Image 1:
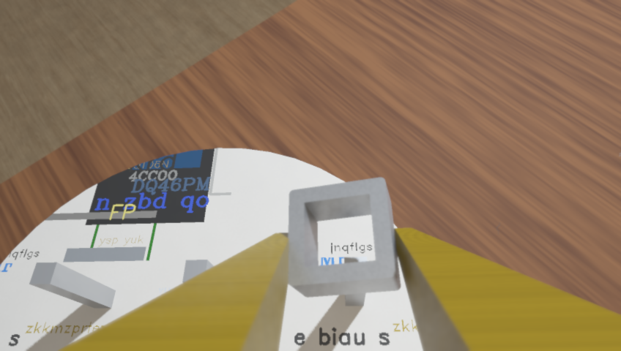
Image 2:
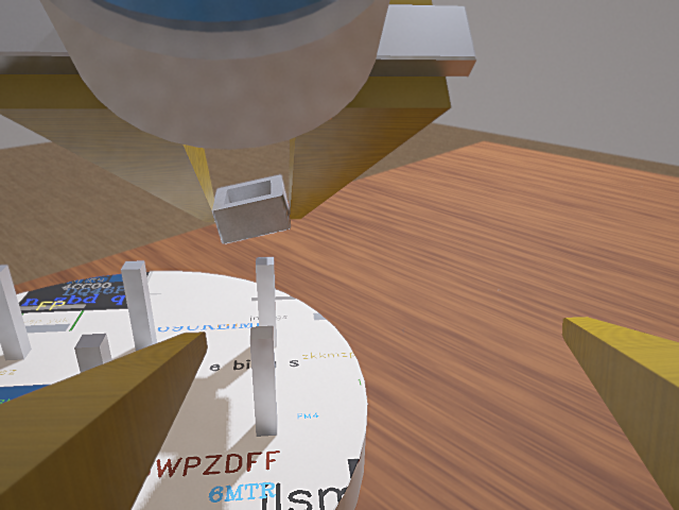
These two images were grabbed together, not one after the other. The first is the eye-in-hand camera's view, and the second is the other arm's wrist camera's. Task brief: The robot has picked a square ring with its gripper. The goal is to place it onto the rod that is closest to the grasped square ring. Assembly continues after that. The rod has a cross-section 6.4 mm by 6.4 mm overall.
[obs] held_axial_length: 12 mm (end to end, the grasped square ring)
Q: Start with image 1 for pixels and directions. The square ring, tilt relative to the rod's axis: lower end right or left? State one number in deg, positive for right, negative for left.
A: 12
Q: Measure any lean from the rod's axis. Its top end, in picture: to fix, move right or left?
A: right
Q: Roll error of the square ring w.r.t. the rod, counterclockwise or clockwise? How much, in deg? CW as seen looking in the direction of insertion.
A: counterclockwise, 1 degree
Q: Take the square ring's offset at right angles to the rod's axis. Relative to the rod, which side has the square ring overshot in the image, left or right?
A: Left
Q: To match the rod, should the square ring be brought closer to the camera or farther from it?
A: Closer
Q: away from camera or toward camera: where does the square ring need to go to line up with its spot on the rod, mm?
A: toward camera, 1 mm
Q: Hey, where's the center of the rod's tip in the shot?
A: (355, 268)
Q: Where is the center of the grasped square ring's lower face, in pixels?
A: (348, 246)
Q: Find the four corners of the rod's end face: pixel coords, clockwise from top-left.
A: (343, 257), (366, 256), (368, 279), (344, 279)
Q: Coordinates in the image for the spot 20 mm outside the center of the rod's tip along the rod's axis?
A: (357, 243)
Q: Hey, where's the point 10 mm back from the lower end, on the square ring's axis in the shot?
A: (339, 233)
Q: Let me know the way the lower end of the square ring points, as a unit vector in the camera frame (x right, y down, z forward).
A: [0.28, 0.47, 0.84]
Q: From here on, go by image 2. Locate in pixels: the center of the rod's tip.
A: (264, 261)
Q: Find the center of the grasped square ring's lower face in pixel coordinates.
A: (257, 224)
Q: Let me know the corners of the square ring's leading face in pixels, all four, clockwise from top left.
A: (226, 219), (288, 205), (291, 229), (221, 245)
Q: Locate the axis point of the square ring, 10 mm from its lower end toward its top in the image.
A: (249, 197)
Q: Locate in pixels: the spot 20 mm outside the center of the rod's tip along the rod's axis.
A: (262, 208)
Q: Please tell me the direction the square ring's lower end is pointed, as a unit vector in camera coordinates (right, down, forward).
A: [0.18, 0.88, 0.44]
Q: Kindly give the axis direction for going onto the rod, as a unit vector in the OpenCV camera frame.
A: [-0.02, 0.90, 0.43]
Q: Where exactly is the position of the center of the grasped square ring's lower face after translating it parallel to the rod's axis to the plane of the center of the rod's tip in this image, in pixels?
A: (259, 259)
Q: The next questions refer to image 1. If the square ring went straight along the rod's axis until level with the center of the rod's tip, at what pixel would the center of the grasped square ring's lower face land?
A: (348, 263)
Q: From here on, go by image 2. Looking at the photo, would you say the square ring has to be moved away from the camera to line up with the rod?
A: No
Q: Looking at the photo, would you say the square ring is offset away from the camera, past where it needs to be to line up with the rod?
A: Yes
